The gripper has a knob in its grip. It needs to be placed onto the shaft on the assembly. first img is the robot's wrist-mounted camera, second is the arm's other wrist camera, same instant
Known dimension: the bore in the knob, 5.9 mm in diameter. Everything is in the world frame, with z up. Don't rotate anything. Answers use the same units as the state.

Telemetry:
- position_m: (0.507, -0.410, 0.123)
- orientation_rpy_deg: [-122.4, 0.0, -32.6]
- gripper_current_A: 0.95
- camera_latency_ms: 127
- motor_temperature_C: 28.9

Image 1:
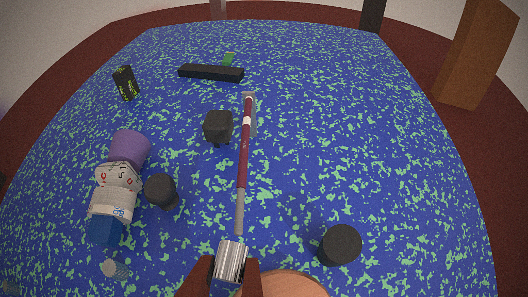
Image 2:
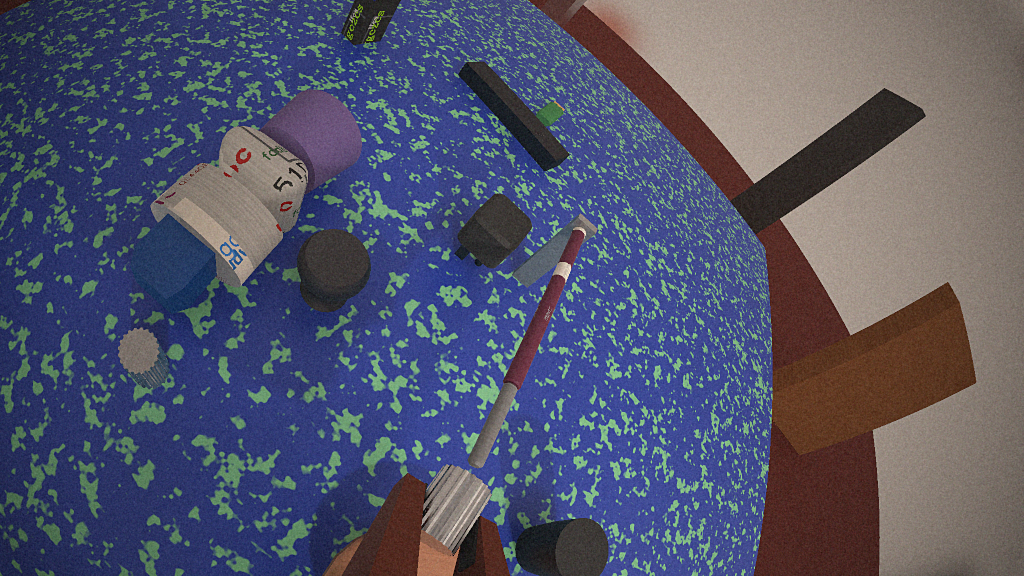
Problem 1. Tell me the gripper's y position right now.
-0.410 m
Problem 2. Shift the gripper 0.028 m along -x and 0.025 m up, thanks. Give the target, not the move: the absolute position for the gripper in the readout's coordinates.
(0.479, -0.410, 0.148)
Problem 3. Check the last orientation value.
[-122.4, 0.0, -32.6]
